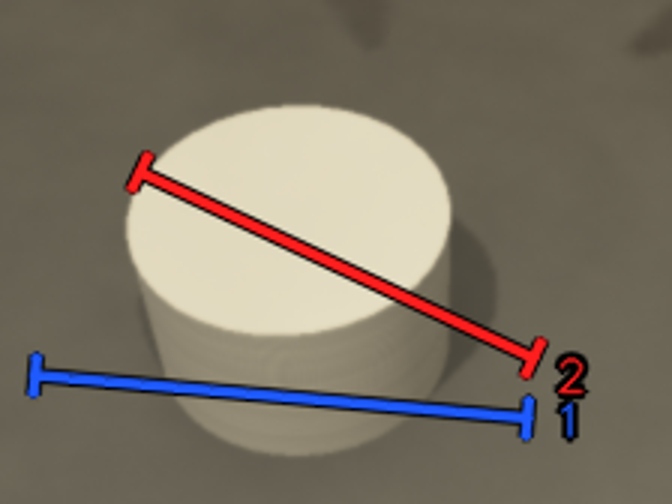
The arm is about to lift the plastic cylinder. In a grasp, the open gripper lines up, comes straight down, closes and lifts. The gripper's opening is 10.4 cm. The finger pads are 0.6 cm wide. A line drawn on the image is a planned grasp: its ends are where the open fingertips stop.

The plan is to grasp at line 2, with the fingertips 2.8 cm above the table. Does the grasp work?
Yes.
